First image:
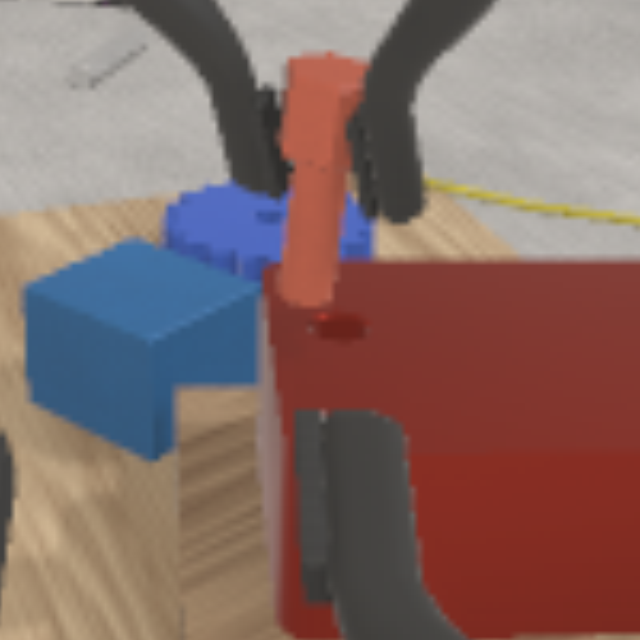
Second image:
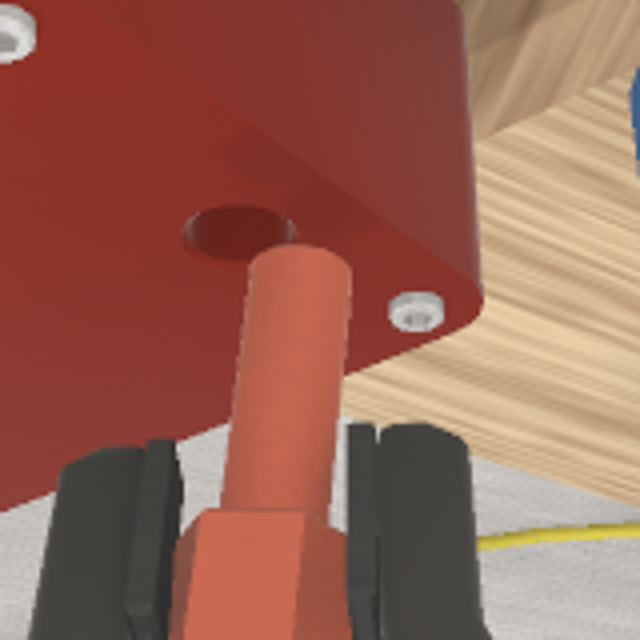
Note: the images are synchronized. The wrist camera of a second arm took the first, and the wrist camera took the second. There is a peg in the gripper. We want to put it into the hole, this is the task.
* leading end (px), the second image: (301, 269)

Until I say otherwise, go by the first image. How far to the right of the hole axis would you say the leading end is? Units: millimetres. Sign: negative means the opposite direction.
-5

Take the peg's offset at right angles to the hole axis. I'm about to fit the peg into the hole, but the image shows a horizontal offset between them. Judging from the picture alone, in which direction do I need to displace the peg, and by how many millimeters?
Right, 5 mm.

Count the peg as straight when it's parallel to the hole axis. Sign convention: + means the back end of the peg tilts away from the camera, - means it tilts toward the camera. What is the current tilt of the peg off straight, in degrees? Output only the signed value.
-3
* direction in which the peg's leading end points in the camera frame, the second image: [0.09, -0.86, 0.50]

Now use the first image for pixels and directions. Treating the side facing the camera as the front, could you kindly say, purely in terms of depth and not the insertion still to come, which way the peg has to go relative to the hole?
Toward the front
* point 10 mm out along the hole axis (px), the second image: (237, 353)
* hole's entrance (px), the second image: (239, 238)
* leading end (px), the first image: (304, 295)
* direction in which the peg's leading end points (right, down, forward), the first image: [-0.09, 0.86, 0.50]
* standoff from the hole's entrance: 4 mm

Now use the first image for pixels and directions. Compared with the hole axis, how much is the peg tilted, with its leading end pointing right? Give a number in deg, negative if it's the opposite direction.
-5
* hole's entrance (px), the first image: (340, 326)
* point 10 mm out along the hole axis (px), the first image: (343, 260)
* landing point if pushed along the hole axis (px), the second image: (301, 222)
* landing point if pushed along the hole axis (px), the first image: (303, 322)
